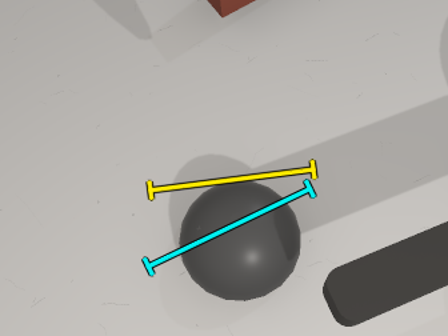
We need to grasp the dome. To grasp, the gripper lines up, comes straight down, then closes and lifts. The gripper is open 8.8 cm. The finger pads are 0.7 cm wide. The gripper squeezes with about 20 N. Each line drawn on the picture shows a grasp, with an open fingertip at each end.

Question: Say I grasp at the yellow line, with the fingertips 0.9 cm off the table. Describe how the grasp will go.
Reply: A finger catches its edge, and pushes it aside.
